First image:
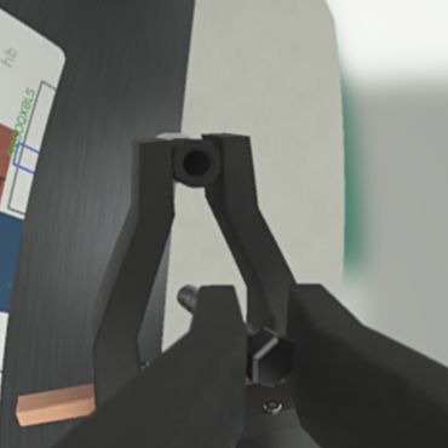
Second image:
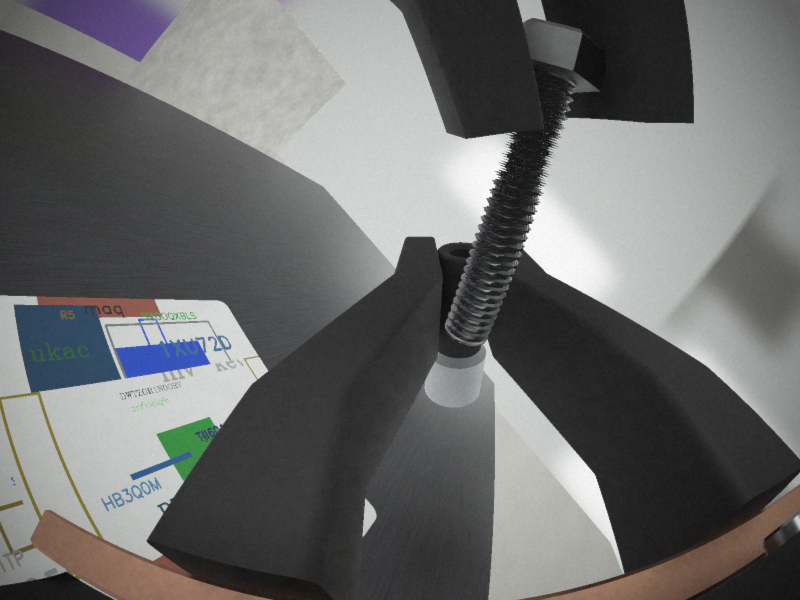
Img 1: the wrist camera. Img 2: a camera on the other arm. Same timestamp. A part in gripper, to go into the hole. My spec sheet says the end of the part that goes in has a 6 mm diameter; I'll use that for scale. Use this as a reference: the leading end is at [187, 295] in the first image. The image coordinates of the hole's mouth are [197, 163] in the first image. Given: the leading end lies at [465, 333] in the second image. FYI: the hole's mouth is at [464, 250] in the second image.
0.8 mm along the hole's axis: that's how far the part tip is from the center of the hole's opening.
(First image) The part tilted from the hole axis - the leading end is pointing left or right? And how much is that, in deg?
13° left

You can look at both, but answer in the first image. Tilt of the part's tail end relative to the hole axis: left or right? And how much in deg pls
13° right

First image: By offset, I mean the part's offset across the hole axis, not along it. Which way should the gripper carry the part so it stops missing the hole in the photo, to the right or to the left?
It should carry it to the right.

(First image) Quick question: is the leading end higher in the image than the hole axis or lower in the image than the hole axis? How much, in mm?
32.0 mm lower
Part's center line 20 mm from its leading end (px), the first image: [228, 326]
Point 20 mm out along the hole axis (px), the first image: [223, 170]
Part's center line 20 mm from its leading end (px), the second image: [519, 182]
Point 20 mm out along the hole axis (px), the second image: [470, 155]
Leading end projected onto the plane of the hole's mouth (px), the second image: [464, 338]
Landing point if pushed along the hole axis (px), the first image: [186, 294]

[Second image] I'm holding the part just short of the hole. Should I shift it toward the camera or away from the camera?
I should shift it away from the camera.

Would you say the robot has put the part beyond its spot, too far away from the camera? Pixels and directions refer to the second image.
No
